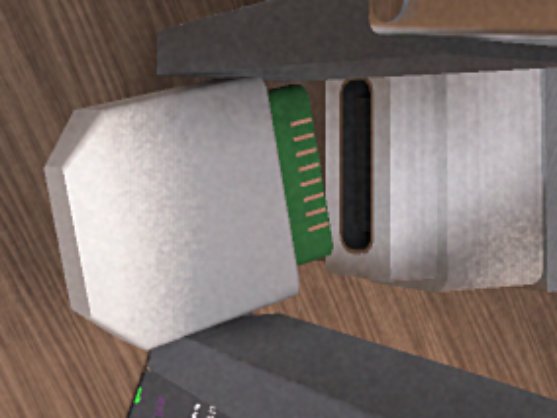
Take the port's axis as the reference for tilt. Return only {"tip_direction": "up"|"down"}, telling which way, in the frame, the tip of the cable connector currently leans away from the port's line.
{"tip_direction": "up"}
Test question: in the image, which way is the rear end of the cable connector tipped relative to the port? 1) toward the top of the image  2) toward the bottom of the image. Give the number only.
2
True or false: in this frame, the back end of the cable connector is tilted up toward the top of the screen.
False
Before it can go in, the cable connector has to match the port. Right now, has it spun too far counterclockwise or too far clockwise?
clockwise
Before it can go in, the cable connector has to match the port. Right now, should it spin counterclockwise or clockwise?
counterclockwise
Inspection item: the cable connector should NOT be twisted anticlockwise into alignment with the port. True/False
False
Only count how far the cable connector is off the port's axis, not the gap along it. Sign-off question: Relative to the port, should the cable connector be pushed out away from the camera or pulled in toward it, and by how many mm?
Out away from the camera, 1.9 mm
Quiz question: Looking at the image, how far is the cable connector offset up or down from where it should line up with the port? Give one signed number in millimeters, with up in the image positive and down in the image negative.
-0.8 mm
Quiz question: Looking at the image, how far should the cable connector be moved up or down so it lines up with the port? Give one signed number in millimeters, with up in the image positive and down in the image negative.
+0.8 mm
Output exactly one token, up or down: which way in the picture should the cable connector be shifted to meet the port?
up
